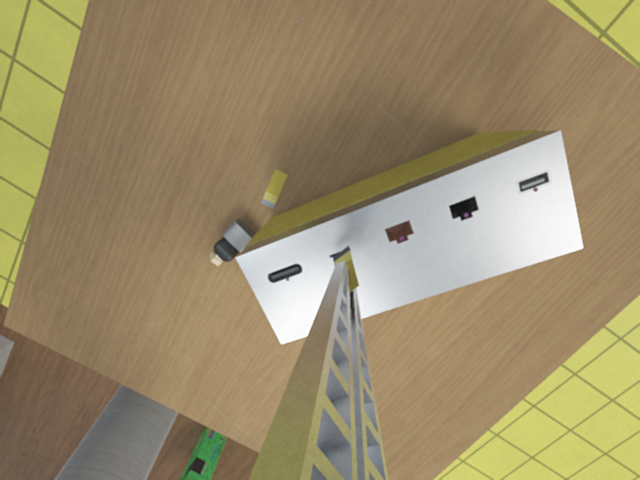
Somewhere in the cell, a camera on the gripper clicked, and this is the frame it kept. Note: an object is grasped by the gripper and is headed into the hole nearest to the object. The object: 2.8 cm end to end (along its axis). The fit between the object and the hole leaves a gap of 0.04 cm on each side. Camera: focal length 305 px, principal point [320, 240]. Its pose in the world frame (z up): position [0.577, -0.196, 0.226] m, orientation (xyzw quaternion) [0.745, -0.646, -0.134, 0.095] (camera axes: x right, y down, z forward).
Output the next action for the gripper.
Tilt the object's rear end 9 degrees left and 16 degrees closer to the camera, pivoting on its leading end. Roll it 19 degrees clockwise, as seen from its rear end. Shift the object 2.0 mm farther from the camera. Then slide it straight in.
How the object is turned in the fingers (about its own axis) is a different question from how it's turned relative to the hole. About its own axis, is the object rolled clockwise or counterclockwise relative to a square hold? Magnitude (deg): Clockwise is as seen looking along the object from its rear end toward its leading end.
18 degrees counterclockwise
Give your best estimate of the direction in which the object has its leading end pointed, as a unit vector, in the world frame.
[0.25, 0.19, -0.95]
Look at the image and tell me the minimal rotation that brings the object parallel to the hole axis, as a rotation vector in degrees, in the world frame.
[-11, 15, 0]
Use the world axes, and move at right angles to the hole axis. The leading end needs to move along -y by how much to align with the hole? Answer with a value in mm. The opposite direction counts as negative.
-0.2
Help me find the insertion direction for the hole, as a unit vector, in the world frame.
[0.00, 0.00, -1.00]
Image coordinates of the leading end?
[340, 251]
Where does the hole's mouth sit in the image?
[339, 253]
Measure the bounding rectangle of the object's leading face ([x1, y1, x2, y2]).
[332, 245, 348, 257]
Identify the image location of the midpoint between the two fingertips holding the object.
[346, 274]
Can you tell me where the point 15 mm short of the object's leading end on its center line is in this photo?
[345, 271]
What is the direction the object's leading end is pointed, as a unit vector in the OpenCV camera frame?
[-0.08, -0.56, 0.82]
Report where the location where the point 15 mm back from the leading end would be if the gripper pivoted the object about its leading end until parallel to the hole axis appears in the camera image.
[340, 263]
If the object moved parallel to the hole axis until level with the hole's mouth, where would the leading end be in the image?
[340, 249]
